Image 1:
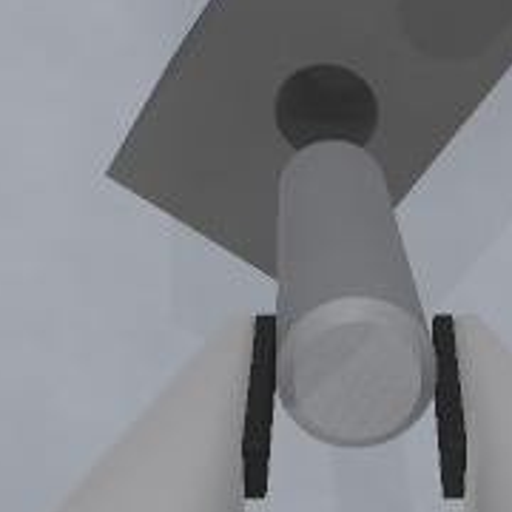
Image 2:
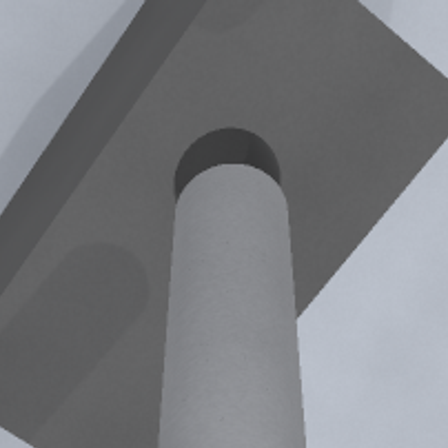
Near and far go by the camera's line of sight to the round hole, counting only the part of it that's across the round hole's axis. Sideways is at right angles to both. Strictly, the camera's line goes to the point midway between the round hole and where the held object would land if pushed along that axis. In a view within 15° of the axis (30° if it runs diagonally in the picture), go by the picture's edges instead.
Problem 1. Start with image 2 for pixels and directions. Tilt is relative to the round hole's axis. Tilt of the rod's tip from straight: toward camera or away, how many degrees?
Toward, 5.6°
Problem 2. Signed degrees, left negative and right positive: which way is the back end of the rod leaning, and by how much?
-13.2°
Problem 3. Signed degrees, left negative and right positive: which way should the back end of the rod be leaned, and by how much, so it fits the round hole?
+13.2°
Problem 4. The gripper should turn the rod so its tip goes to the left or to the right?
So the tip goes to the left.
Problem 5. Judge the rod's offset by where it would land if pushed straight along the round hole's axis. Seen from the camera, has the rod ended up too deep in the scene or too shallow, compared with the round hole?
Too shallow
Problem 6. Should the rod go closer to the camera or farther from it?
Farther
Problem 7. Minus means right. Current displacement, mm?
1.8 mm
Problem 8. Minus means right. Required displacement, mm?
-1.8 mm
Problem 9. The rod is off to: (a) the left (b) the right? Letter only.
a
